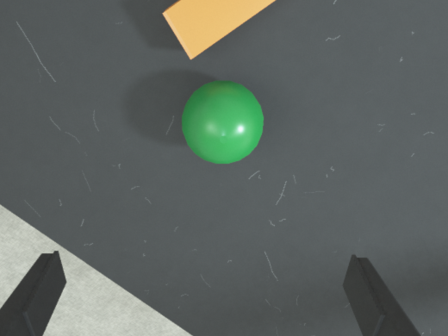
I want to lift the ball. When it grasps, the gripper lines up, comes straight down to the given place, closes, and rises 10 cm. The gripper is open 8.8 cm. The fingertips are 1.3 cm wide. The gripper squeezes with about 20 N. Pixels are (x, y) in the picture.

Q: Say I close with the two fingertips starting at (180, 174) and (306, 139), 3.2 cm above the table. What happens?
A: It slips out as the fingers close.
